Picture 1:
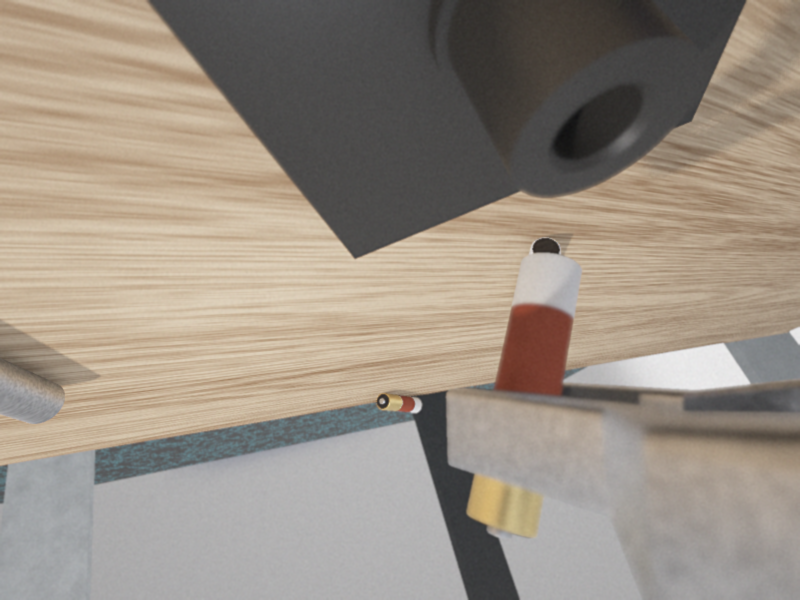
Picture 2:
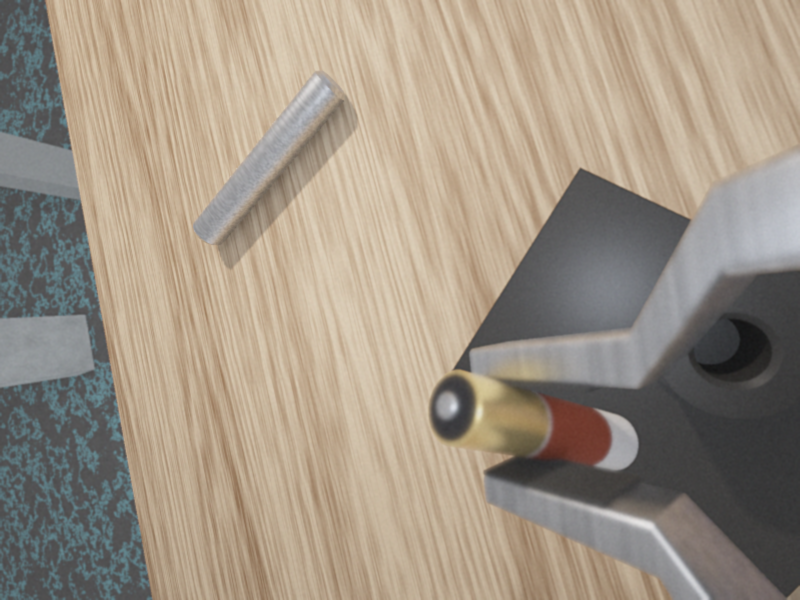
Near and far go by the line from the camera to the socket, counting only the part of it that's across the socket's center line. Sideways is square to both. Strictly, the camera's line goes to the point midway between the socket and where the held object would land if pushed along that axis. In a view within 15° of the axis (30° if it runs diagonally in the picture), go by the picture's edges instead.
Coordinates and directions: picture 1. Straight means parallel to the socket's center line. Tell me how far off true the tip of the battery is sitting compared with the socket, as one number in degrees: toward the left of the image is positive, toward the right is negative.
-31.4°
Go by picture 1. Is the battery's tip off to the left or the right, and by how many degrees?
The right, 31.4°
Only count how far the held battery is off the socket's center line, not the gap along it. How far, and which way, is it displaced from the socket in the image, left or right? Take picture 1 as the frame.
15 mm left
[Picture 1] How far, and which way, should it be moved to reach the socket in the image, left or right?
15 mm right
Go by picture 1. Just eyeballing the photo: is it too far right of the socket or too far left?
It's too far left.
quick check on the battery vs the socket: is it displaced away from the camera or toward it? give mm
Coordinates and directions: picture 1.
away from the camera, 23 mm
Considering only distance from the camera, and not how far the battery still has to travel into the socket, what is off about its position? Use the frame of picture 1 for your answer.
It is too far from the camera
